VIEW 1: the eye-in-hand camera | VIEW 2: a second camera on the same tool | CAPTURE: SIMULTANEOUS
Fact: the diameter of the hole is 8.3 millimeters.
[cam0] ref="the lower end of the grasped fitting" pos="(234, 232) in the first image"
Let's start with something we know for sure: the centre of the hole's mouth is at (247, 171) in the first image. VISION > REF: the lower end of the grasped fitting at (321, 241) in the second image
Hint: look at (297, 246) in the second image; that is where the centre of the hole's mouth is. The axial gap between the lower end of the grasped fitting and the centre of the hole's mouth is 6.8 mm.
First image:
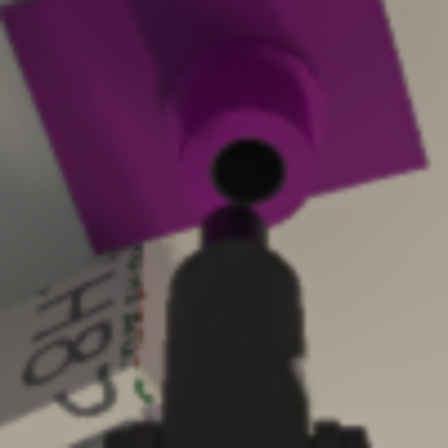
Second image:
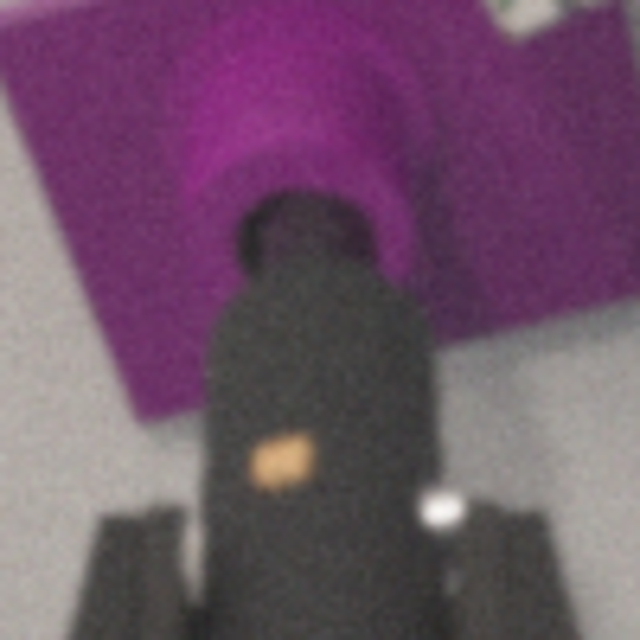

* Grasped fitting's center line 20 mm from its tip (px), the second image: (322, 405)
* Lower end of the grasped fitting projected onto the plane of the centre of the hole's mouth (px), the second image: (321, 190)
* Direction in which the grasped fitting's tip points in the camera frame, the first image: [0.01, -0.63, 0.78]
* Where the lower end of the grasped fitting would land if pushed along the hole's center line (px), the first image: (234, 204)
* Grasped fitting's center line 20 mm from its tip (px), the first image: (235, 324)
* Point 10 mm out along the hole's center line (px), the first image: (249, 211)

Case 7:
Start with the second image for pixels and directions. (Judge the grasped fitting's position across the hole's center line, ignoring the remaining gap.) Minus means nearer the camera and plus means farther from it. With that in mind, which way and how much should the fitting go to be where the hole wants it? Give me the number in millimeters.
+4.4 mm

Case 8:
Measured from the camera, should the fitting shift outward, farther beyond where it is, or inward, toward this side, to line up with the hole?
Outward
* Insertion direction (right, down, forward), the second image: [0.02, -0.63, 0.78]

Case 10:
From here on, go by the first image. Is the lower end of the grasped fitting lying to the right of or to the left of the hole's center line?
Left

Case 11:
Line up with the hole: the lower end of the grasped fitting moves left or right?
Right
